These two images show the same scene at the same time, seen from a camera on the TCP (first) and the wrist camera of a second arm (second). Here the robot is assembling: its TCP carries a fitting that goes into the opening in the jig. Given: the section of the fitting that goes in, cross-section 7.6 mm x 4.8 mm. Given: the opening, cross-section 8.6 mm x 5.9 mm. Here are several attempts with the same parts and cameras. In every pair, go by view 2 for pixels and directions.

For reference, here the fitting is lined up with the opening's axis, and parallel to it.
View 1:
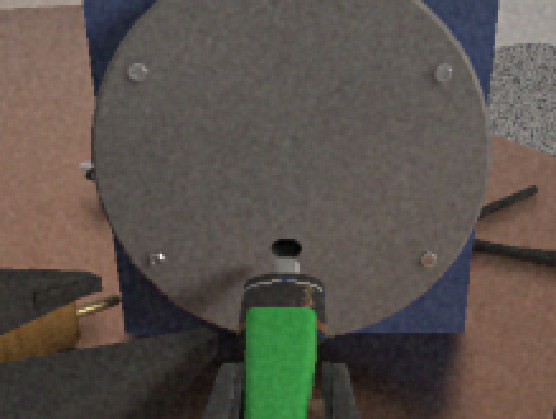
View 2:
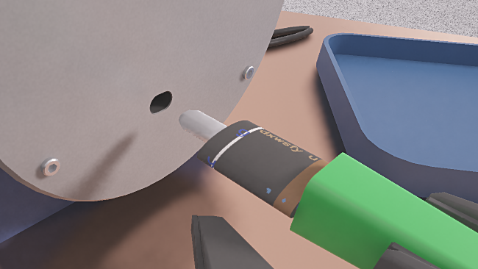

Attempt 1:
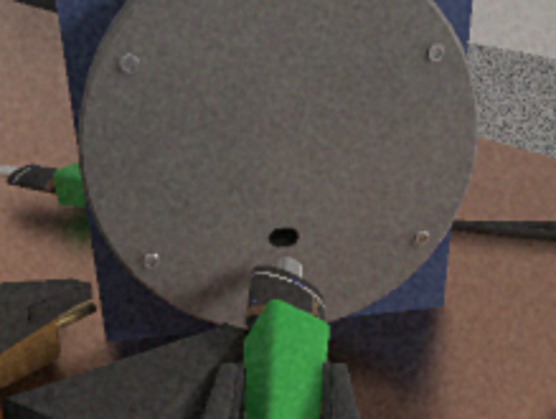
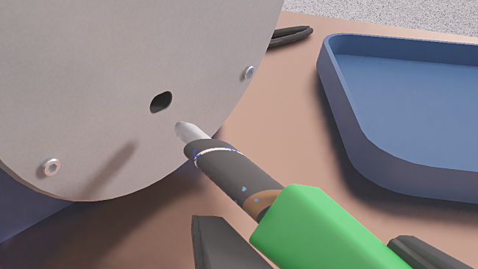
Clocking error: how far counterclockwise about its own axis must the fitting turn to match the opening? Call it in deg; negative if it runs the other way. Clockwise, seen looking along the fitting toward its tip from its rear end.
+29
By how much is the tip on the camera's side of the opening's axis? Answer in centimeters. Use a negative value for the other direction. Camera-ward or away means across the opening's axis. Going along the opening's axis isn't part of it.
-0.3
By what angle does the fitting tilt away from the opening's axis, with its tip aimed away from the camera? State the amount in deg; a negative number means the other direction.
+9
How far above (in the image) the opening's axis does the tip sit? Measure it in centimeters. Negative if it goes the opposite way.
-0.3
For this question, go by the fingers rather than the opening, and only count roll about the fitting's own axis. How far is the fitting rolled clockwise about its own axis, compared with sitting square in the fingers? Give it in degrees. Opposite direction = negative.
+29
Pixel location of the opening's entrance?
(161, 102)
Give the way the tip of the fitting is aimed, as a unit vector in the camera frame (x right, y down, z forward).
[-0.52, -0.56, 0.64]

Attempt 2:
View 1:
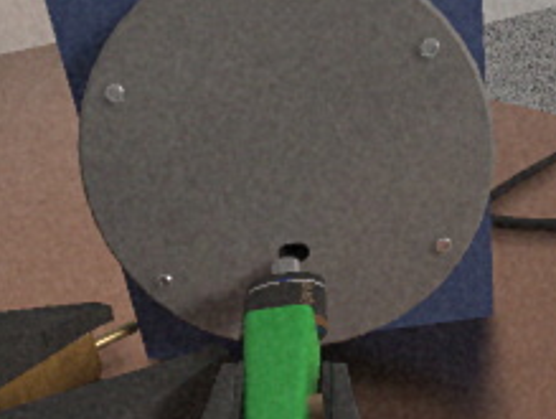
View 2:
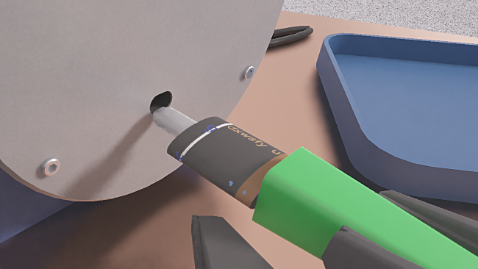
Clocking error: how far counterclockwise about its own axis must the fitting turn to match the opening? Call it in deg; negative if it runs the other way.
-1
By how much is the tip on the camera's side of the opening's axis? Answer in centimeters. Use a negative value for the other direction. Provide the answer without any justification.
+0.1
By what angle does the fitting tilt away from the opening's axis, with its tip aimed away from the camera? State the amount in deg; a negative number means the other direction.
0
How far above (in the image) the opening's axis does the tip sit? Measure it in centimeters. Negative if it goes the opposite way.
-0.3
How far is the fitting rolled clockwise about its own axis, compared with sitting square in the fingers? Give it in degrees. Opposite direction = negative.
-9
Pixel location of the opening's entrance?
(161, 102)
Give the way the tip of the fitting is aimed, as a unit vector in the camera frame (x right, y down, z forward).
[-0.68, -0.50, 0.54]
